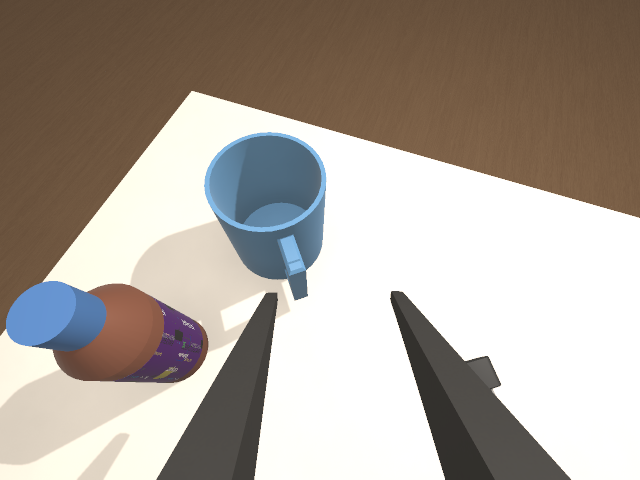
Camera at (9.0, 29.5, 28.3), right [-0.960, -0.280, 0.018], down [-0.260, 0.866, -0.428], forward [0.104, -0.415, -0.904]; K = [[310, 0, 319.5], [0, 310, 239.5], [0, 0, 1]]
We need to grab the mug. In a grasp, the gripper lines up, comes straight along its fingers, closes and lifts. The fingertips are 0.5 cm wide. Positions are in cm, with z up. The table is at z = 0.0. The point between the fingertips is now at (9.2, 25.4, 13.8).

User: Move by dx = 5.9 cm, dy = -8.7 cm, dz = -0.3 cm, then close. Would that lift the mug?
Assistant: No.

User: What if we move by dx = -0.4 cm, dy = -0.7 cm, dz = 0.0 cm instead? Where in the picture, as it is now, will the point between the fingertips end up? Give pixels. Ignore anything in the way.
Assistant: (345, 284)

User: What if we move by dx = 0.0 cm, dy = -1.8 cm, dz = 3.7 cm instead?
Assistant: (352, 228)

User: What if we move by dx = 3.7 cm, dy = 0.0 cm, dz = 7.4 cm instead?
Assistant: (221, 187)

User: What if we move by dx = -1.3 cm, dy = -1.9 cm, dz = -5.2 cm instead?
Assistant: (356, 295)

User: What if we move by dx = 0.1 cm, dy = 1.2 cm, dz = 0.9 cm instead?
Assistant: (327, 314)

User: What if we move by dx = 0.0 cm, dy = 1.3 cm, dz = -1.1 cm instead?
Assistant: (326, 326)

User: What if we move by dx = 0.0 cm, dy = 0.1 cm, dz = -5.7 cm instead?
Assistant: (328, 320)

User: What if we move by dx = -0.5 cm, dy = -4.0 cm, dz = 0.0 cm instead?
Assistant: (363, 226)
